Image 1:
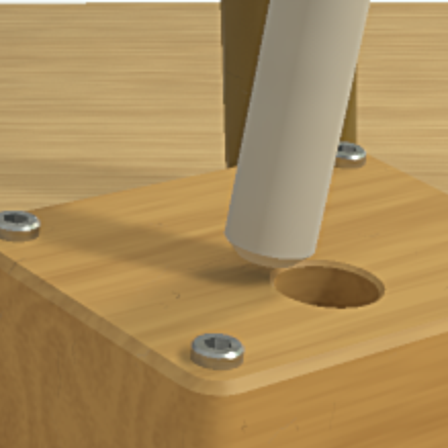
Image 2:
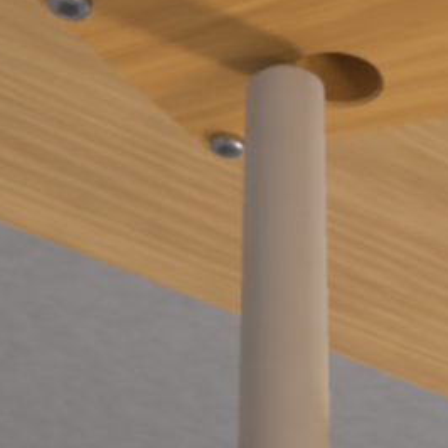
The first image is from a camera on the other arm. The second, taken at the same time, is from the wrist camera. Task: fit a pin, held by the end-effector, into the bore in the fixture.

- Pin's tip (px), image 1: [266, 256]
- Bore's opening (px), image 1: [327, 283]
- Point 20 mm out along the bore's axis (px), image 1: [349, 105]
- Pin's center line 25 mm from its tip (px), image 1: [314, 28]
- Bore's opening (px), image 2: [335, 81]
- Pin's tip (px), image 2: [284, 79]
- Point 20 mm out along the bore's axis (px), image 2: [320, 219]
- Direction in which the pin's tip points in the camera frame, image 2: [0.00, -0.92, 0.38]
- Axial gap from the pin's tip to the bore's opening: 2.0 mm
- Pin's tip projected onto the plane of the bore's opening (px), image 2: [286, 66]
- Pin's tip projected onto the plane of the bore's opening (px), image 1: [264, 273]
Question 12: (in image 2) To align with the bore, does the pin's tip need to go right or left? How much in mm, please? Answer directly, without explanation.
Right, 6.6 mm
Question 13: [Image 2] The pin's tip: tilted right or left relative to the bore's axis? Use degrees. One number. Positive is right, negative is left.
-6
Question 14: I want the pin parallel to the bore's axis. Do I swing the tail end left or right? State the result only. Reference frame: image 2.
Left
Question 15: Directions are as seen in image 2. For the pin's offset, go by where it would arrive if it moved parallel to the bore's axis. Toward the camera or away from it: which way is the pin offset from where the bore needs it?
Toward
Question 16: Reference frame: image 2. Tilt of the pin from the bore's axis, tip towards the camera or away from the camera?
Away
